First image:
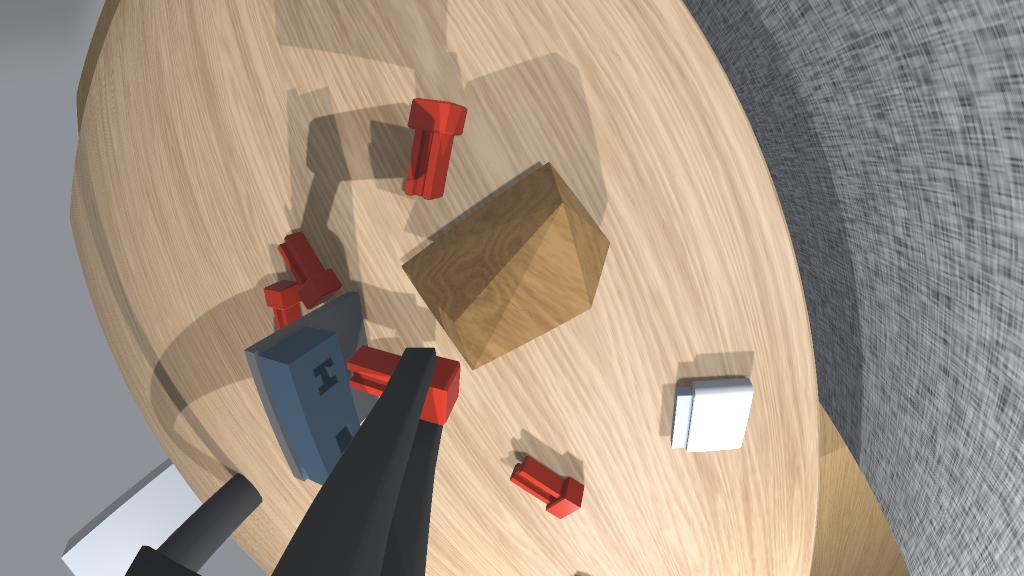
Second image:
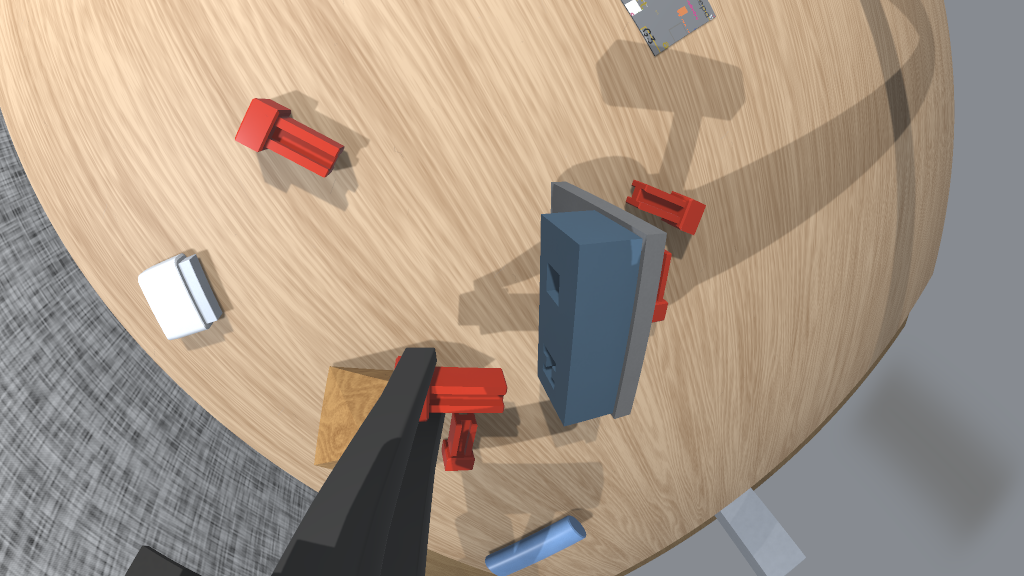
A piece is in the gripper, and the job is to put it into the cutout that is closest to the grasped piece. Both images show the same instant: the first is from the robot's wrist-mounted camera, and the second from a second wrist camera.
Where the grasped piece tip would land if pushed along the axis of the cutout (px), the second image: [547, 381]
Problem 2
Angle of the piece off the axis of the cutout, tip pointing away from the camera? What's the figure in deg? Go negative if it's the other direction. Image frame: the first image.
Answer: -10
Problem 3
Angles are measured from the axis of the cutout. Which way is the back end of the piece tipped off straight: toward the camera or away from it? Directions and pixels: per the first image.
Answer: The back end is tipped away from the camera.
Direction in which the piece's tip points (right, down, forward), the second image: [0.97, 0.06, 0.22]
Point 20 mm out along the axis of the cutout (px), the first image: [361, 385]
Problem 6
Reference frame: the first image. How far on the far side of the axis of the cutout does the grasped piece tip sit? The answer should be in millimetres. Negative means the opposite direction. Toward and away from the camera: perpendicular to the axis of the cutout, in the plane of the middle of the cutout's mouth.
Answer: -4.4
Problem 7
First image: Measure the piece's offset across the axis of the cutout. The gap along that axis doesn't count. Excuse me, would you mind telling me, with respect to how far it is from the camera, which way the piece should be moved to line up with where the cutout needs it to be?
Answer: Farther from the camera
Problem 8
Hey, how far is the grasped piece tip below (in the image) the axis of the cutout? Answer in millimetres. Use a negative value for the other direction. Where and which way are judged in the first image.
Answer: -7.2
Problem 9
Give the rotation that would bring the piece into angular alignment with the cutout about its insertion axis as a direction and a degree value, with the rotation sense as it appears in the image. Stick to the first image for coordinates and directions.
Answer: clockwise 4 deg
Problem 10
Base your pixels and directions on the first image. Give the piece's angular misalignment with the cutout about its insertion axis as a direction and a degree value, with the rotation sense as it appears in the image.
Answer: anticlockwise 4 deg
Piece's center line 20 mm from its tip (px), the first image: [400, 379]
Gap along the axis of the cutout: 18.0 mm
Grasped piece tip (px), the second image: [503, 390]
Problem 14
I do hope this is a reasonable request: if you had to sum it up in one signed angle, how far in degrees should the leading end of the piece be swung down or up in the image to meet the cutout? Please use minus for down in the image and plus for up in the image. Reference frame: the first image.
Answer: -4°
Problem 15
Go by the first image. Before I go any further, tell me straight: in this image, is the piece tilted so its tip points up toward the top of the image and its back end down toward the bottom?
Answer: Yes
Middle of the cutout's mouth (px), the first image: [326, 375]
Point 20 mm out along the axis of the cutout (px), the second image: [498, 376]
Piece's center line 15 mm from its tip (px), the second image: [464, 390]
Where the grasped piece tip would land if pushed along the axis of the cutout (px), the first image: [323, 357]
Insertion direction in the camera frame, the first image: [-0.96, -0.07, 0.26]
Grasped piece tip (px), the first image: [355, 365]
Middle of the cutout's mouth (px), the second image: [548, 366]
